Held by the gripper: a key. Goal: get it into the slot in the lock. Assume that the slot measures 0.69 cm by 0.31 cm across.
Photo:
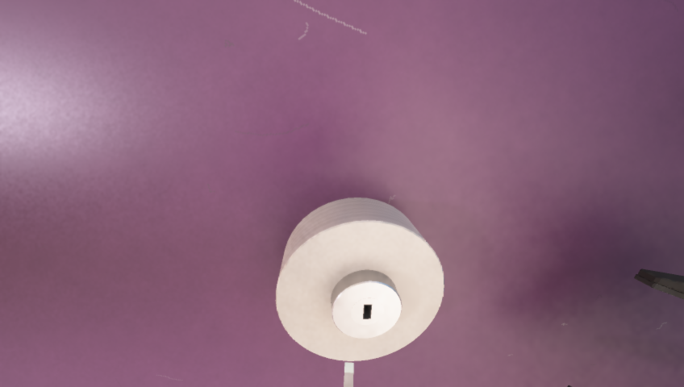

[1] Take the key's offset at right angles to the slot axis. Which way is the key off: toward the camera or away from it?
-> Away from the camera, 5.6 mm.
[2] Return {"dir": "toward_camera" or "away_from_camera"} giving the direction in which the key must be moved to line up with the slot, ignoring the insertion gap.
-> {"dir": "toward_camera"}
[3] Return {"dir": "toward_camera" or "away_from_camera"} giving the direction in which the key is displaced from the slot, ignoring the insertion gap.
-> {"dir": "away_from_camera"}
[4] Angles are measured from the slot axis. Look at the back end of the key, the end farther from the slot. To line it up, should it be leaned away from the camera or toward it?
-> Away
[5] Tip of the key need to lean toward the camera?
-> Yes
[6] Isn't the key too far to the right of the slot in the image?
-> No
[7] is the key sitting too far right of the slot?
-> no
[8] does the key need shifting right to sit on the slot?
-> yes
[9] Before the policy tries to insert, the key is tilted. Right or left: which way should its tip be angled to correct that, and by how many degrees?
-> Left, 5 degrees
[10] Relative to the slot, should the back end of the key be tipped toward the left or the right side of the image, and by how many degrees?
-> Toward the right side, 5 degrees
